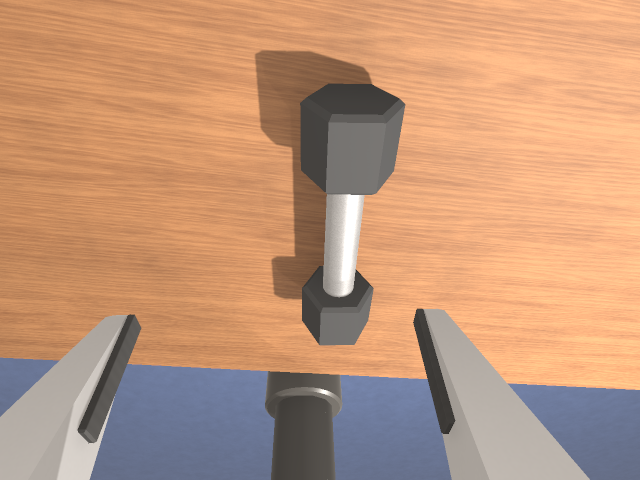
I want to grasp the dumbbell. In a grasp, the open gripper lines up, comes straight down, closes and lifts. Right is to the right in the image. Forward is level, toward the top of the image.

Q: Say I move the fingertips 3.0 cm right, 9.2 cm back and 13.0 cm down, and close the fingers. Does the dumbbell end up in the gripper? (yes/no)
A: no
